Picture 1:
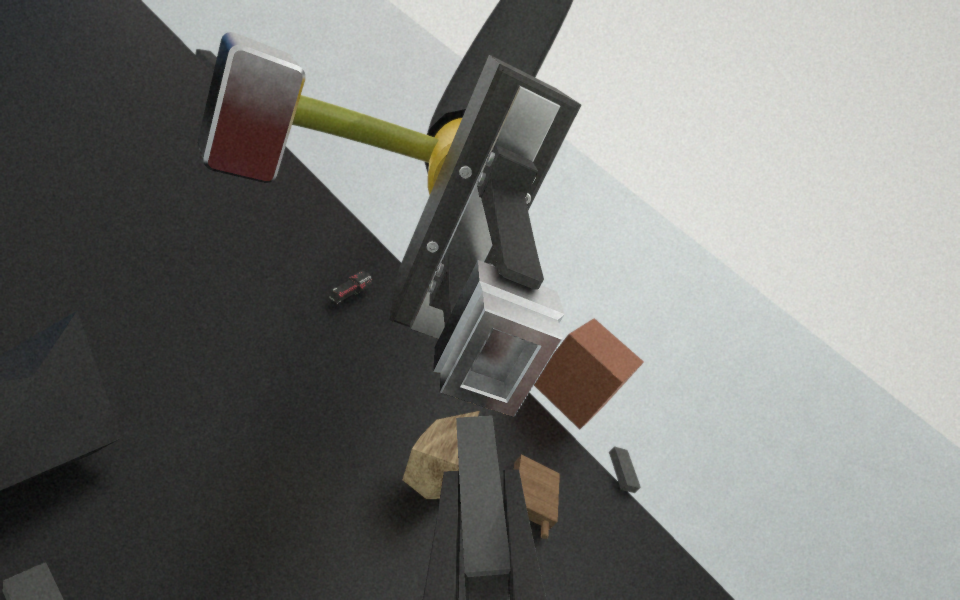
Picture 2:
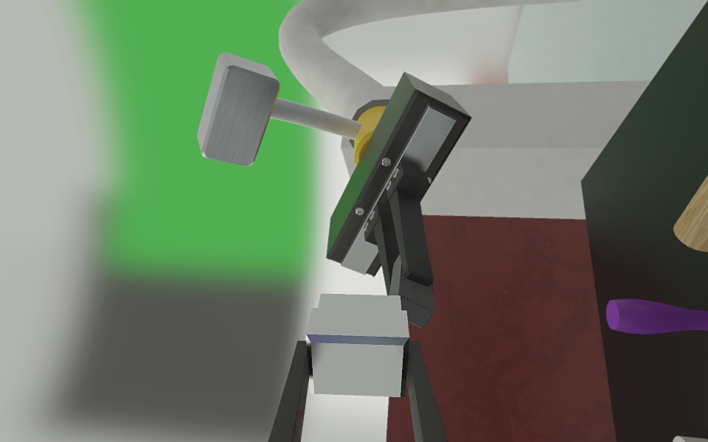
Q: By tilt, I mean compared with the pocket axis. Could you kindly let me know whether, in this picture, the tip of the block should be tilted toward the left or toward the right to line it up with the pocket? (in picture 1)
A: The tip should be tilted toward the right.
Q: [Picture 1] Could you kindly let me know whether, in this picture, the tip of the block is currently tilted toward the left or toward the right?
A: The tip is tilted toward the left.
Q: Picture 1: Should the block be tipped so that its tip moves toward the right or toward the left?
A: Its tip should move toward the right.
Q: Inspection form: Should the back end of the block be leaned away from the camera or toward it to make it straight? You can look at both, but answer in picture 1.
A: The back end should be leaned 7° toward the camera.
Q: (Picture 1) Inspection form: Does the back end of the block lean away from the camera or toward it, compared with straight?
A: The back end leans 7° away from the camera.
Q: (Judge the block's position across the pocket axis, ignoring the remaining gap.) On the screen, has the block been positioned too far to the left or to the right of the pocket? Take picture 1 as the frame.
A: It has been positioned too far to the left.
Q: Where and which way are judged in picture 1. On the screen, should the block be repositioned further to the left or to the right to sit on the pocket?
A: It should be repositioned further to the right.
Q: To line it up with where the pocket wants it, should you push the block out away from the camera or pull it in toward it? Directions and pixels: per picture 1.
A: Pull in
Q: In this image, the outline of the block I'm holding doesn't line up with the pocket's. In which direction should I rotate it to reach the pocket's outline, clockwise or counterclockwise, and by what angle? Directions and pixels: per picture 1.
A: Clockwise, 26°.
